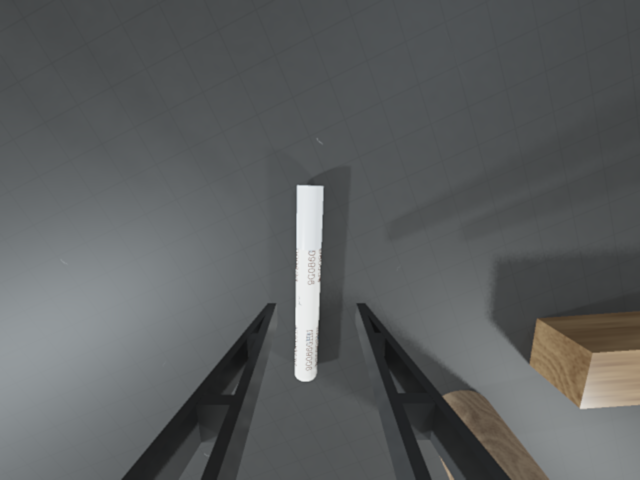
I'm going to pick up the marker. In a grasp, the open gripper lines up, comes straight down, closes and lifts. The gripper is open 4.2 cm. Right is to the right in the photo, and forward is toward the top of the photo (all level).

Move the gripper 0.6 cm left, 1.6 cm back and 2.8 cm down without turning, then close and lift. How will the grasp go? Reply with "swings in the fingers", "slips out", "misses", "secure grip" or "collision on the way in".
misses
